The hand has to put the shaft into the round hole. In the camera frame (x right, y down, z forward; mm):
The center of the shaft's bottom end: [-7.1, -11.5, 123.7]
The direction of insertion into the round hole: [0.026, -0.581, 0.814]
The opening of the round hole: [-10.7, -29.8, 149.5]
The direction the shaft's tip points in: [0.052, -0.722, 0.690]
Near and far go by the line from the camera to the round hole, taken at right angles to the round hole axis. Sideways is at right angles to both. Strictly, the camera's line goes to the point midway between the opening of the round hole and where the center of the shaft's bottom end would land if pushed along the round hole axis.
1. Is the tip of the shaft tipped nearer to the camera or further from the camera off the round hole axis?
Nearer
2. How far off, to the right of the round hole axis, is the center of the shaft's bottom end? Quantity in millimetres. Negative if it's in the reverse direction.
4.3
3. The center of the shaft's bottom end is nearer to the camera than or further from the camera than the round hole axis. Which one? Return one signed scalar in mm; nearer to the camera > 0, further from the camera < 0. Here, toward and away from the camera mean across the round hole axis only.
0.9
